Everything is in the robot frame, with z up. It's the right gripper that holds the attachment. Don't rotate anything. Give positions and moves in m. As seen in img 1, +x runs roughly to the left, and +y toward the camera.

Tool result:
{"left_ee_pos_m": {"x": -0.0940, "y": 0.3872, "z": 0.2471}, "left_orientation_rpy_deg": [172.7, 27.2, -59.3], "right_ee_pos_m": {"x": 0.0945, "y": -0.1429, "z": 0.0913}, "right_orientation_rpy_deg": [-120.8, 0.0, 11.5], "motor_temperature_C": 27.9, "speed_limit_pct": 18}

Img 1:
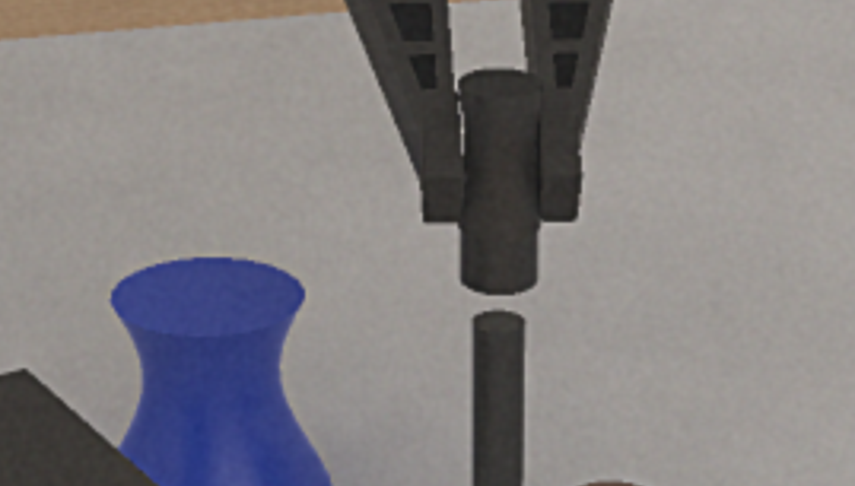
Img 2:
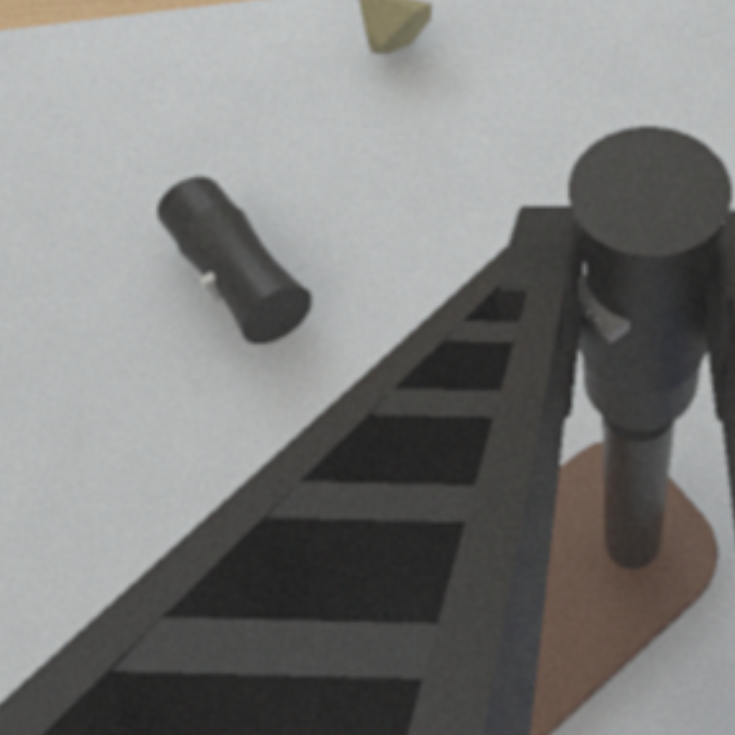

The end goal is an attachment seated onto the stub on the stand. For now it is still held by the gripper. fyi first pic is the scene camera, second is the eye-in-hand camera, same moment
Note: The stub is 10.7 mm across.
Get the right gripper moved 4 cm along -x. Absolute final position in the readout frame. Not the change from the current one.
{"x": 0.0545, "y": -0.1429, "z": 0.0913}
